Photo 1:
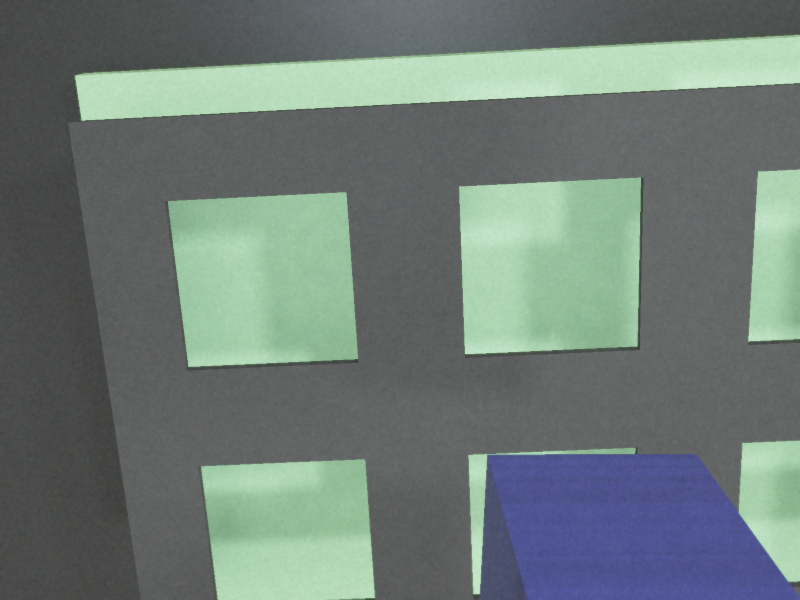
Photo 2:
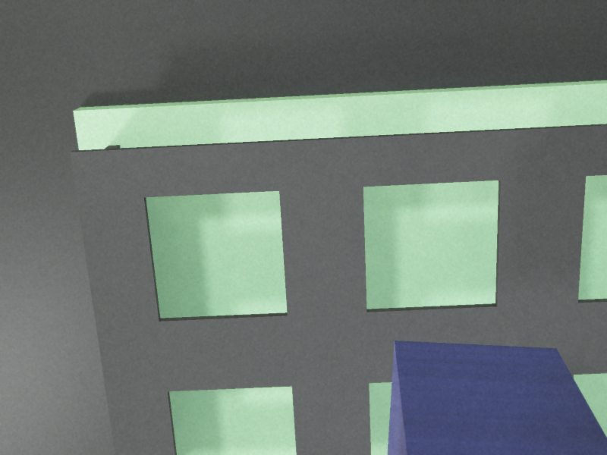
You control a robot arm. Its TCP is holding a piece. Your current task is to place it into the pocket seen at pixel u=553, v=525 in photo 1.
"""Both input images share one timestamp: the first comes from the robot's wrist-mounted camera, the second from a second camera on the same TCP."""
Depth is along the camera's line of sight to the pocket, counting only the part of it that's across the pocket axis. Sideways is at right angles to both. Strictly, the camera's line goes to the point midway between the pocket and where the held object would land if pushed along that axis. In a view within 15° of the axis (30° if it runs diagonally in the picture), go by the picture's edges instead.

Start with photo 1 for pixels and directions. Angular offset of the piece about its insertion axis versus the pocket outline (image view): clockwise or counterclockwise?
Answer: clockwise

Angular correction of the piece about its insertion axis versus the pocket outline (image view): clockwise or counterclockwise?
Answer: counterclockwise

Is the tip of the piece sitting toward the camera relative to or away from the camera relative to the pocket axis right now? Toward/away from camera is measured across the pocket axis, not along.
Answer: toward

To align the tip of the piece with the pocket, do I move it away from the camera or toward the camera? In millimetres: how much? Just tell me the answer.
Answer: away, 19.9 mm

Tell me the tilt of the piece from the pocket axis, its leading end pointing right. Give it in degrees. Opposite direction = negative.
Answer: -3

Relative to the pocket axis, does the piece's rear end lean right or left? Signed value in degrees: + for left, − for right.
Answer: -3
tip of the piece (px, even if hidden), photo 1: [582, 543]
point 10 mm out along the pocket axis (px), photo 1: [560, 554]
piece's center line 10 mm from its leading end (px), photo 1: [598, 582]
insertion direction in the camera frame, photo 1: [0.01, -0.30, 0.95]
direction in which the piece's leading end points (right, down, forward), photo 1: [-0.04, -0.31, 0.95]
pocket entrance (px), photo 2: [431, 248]
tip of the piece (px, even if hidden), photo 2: [467, 412]
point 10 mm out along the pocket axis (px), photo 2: [438, 262]
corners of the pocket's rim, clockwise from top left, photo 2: [363, 186], [500, 180], [497, 306], [366, 312]
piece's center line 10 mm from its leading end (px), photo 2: [475, 441]
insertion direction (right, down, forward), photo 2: [0.01, -0.30, 0.95]
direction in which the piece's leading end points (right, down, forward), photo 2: [0.07, -0.30, 0.95]
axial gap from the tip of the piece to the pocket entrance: 39.5 mm
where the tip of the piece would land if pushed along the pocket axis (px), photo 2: [435, 326]
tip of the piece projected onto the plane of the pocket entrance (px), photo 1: [547, 429]

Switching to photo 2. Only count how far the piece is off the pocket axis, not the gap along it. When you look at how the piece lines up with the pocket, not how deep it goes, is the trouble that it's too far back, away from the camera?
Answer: Yes

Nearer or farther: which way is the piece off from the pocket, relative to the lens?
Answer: Farther
